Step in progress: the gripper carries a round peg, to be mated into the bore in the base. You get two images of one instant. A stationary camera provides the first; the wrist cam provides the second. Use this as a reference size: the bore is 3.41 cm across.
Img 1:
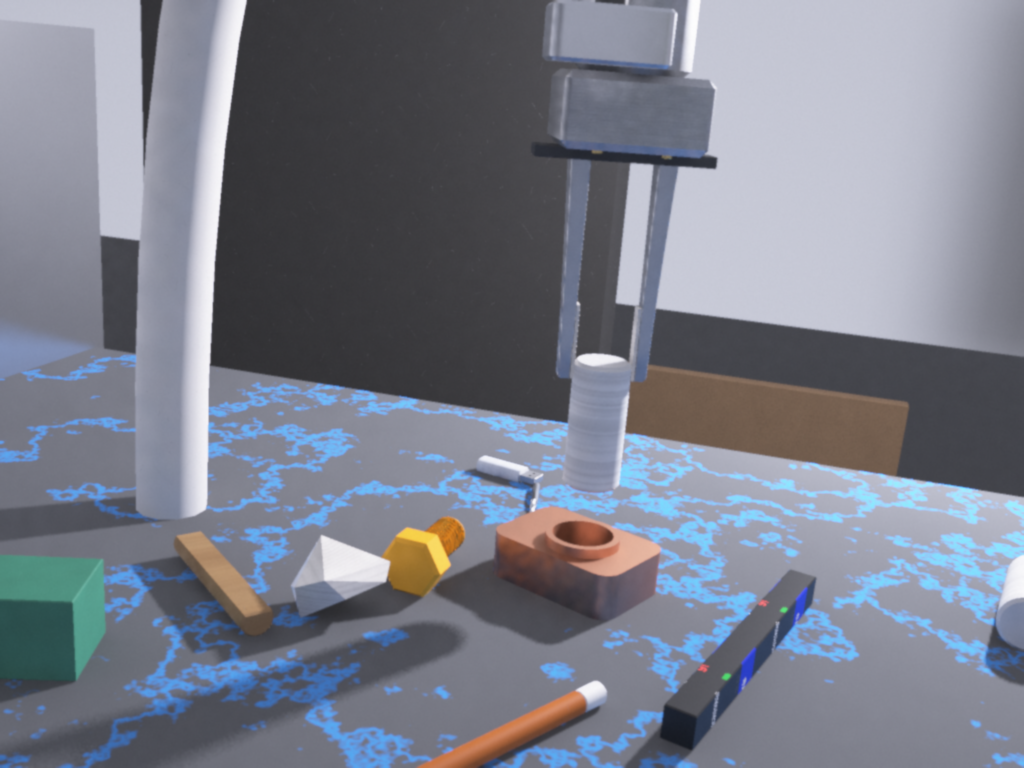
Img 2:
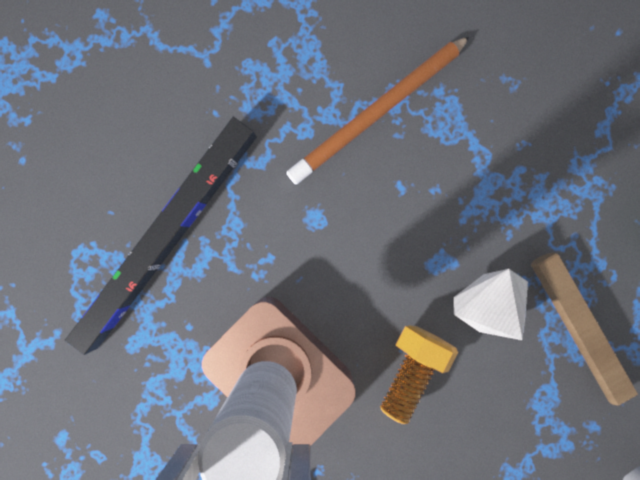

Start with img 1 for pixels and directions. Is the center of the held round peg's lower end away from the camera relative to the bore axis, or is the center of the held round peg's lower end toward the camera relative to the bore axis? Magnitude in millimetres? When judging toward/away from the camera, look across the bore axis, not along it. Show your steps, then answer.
Img 1: leading end at (590, 484), bore at (582, 533)
Img 2: leading end at (266, 390), bore at (274, 373)
Let g be the gap along the axis, d the offset away from img 1's camera, and s the offset to the right in img 1
s ≈ 1.3 mm
In img 1 it looks 26.7 mm out along the axis: 0.92 g + 0.4 d = 26.7
In img 2 it looks 8.7 mm out along the axis: 0.32 g + 0.94 d + 0.12 s = 8.7
Solving: g = 29.4 mm, d = -0.9 mm
Answer: toward, 0.9 mm
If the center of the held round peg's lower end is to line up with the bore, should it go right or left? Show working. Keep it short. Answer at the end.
Leading end at (590, 484), bore at (582, 533)
Gap along the axis ≈ 29.5 mm
Pushed straight in, it lands at (585, 534)
Its miss has a component of 2.3 px right
Scale that way ≈ 1.83 px/mm
Offset = 2.3 / 1.83 = 1.3 mm
Answer: left
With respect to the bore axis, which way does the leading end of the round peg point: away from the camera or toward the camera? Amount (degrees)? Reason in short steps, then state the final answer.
Leading end at (590, 484)
50 mm back along its center line: (599, 395)
If it were straight, that would be at (599, 395)
The difference has a component of 0.0 px away from the camera
At about 0.53 px/mm, that's 0.0 / 0.53 = 0.0 mm
Its back end leans asin(0.0 / 50) = 0° that way
Answer: 0°
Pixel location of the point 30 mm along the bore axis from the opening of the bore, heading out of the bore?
(588, 482)
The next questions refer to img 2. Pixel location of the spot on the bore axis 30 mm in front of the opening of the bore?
(268, 392)
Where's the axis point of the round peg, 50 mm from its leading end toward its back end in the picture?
(250, 436)
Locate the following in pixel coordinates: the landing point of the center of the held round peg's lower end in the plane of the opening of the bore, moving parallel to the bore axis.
(273, 372)
